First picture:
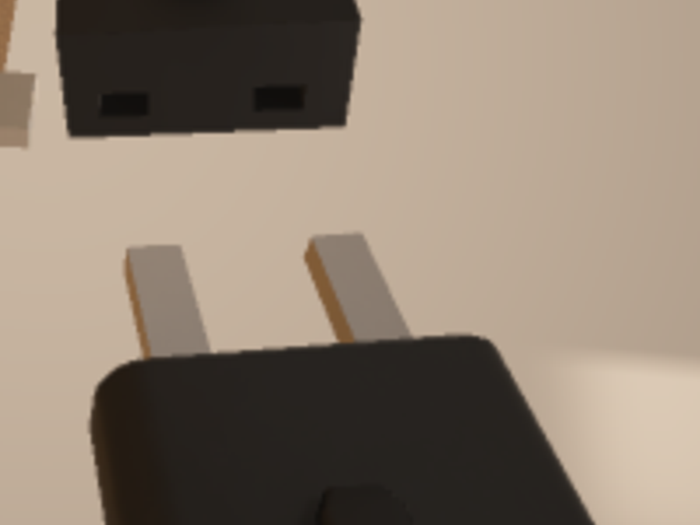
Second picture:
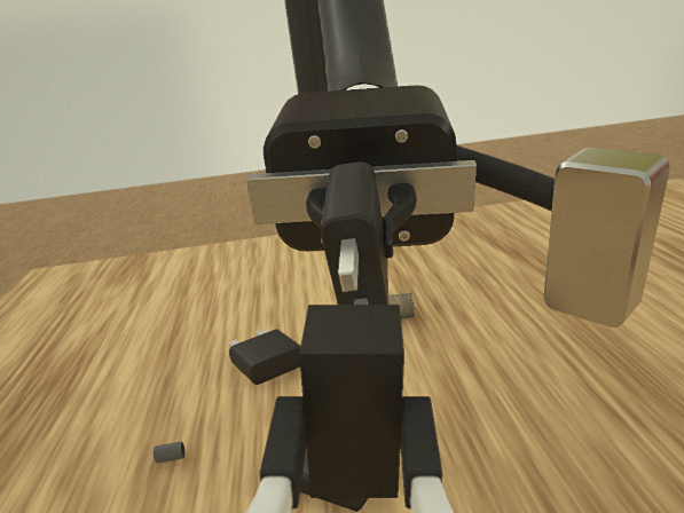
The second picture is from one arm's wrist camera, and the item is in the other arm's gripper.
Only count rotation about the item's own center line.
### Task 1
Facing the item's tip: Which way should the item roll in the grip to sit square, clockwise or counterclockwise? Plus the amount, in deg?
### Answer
Clockwise, 5 deg

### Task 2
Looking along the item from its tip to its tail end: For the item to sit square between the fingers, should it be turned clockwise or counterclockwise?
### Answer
Clockwise

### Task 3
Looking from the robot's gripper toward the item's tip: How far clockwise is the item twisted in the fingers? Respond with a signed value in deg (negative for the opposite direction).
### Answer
5

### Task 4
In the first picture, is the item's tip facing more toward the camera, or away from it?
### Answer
Away

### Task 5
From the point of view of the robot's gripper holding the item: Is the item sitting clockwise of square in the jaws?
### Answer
Yes
